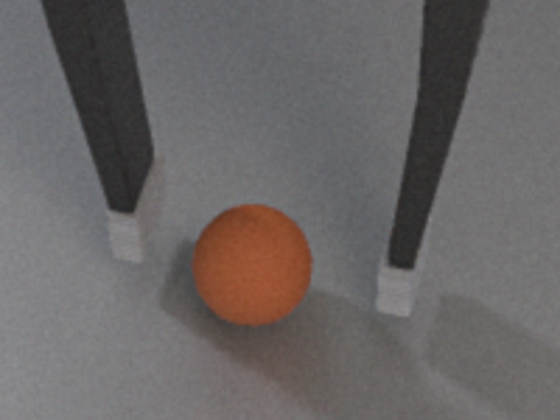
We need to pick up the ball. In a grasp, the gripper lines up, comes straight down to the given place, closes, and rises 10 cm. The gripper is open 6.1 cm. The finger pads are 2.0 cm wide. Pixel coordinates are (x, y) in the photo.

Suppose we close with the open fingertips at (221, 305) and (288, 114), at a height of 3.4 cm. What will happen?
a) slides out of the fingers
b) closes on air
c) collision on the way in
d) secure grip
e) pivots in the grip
b
